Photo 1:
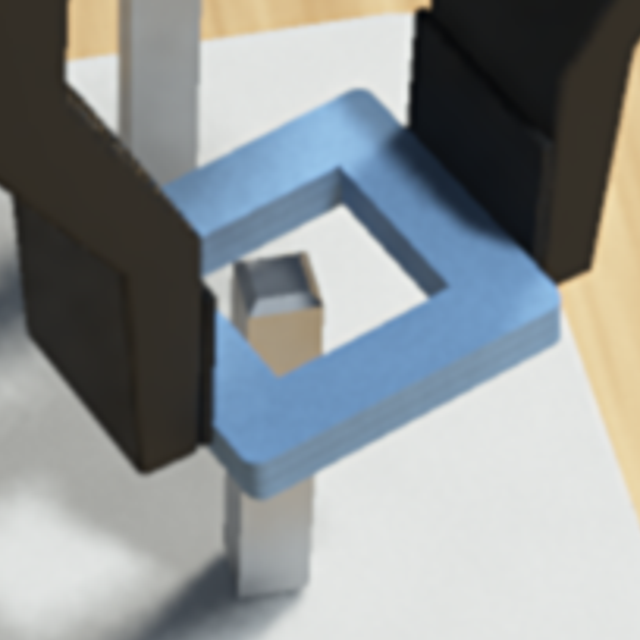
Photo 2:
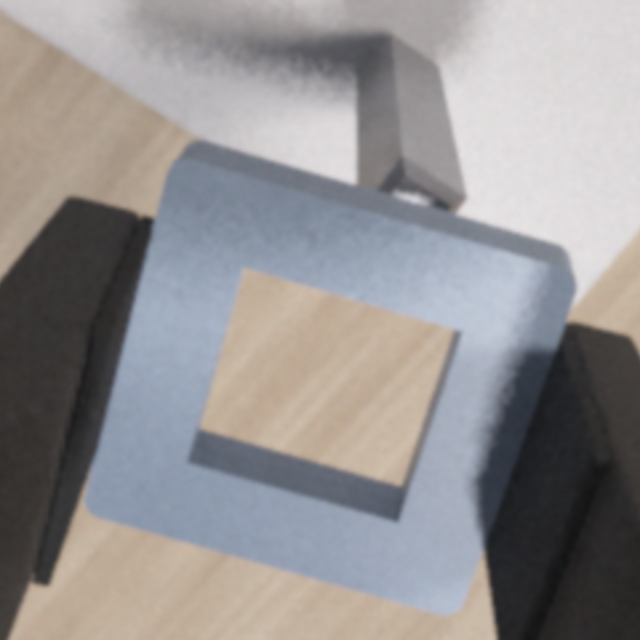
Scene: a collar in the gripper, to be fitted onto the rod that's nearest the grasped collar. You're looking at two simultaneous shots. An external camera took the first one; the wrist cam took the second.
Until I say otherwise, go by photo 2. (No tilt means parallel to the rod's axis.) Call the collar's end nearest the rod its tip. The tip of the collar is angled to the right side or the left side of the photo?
It is angled to the right side.
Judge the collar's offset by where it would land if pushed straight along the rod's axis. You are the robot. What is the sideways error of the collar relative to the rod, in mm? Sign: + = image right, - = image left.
-7.5 mm
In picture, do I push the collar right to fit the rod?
Yes
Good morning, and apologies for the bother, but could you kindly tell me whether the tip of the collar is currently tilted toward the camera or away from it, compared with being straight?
Away
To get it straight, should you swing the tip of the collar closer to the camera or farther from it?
closer
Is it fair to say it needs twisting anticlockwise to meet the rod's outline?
No
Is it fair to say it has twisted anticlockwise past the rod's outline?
Yes
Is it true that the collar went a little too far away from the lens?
Yes
